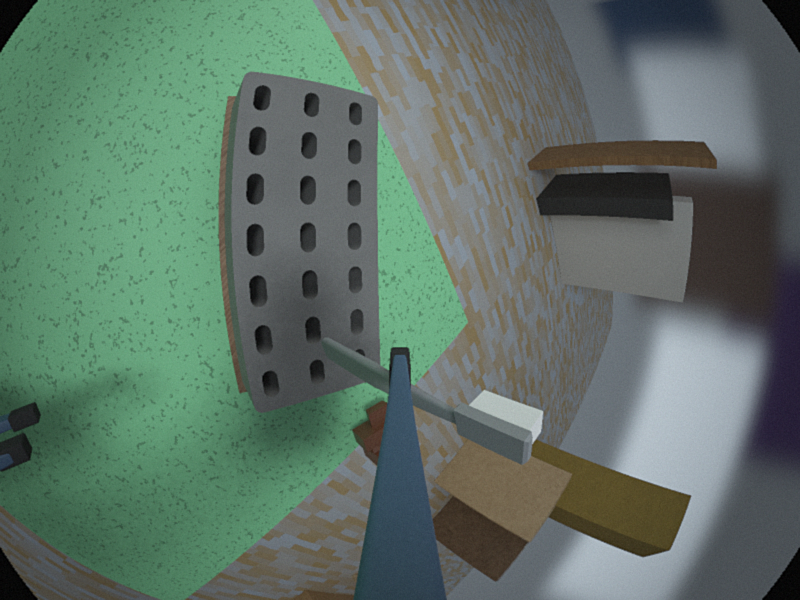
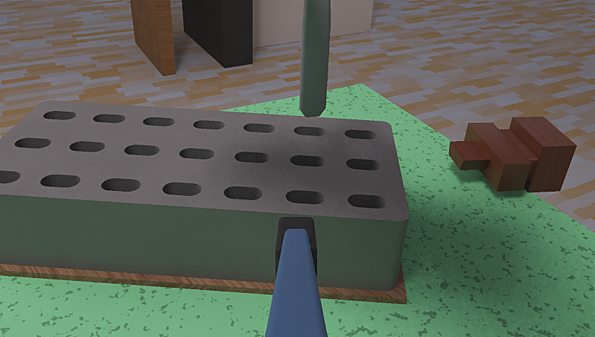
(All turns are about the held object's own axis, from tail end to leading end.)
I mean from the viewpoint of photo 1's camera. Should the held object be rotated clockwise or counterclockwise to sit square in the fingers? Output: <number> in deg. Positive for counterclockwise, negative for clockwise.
-16
